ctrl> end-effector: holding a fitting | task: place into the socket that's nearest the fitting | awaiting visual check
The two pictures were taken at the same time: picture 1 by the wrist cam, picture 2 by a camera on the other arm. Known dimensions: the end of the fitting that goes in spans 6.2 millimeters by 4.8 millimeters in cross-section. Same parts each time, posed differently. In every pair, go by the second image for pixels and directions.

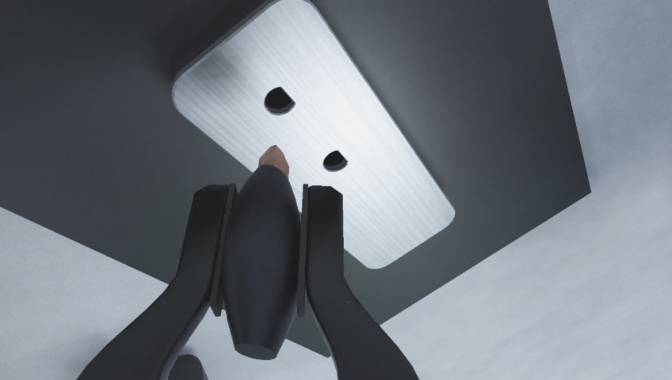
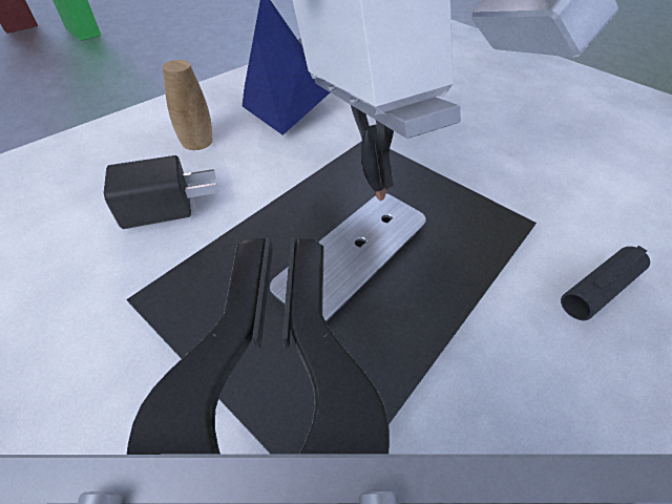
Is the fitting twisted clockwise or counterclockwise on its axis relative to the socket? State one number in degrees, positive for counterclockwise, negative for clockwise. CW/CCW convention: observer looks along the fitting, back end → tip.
-3
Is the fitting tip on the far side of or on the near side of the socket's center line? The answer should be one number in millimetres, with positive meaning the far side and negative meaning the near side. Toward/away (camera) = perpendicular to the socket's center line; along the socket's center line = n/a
+1.9
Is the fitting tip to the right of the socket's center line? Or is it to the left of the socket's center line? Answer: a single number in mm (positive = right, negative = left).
-4.8
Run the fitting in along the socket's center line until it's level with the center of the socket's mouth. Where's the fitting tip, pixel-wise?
x=379, y=215

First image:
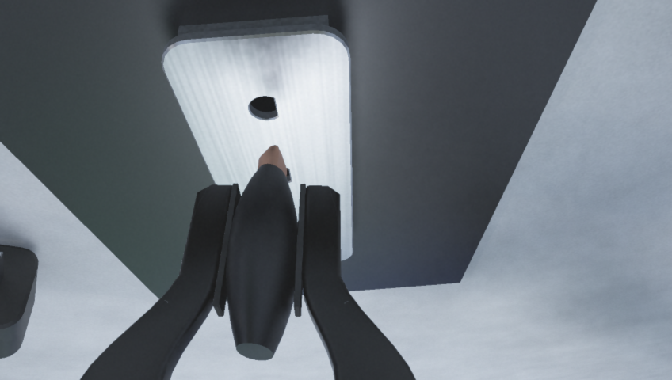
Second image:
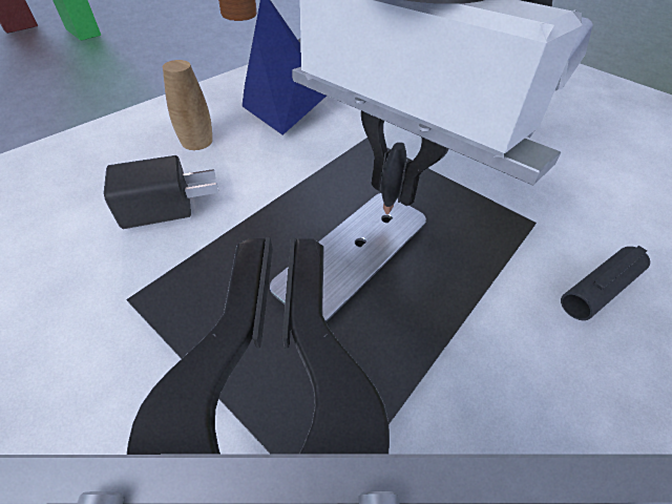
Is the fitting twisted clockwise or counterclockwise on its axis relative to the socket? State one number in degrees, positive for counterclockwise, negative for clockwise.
+11
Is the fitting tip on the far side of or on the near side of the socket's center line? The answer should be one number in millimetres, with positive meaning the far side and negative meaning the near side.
-3.7
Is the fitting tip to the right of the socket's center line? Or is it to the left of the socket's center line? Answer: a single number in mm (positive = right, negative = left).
-0.3
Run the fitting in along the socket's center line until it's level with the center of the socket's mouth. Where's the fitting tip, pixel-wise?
x=385, y=223
